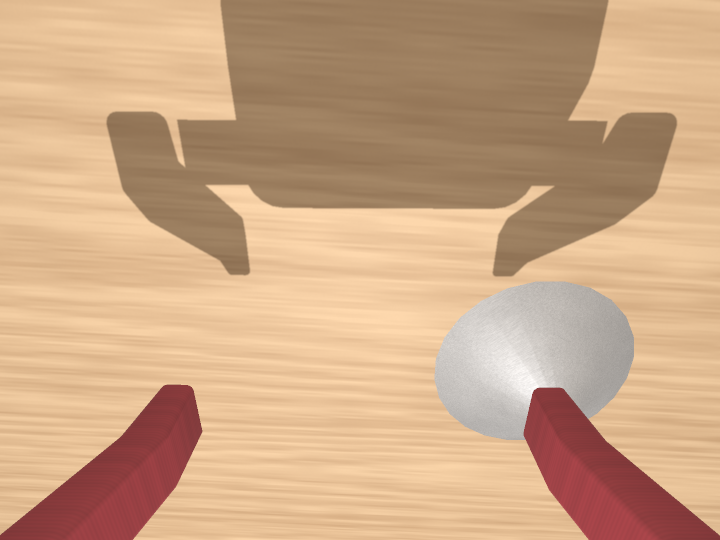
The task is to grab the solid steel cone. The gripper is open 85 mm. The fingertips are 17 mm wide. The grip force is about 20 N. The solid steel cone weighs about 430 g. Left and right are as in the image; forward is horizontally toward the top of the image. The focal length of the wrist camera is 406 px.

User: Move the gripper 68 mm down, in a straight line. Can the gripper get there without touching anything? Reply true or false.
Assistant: false

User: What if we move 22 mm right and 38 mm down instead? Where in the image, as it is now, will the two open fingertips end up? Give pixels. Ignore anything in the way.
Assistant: (303, 330) and (552, 332)

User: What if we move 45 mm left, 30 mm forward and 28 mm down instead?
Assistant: (64, 260) and (355, 261)

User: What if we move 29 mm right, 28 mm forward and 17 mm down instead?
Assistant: (313, 286) and (632, 288)

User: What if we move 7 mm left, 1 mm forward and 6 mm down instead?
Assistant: (180, 393) and (495, 395)

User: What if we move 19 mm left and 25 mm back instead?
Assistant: (145, 478) and (443, 481)
